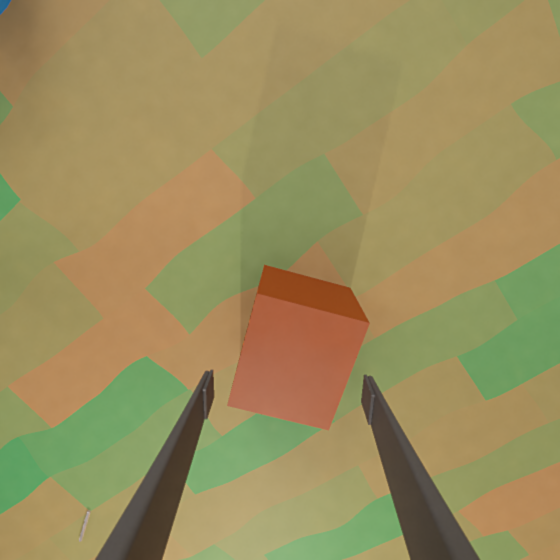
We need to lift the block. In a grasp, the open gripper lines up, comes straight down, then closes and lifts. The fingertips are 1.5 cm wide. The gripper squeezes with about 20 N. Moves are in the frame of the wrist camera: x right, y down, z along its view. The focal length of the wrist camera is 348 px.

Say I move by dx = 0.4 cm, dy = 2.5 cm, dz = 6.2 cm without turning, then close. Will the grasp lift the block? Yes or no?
No
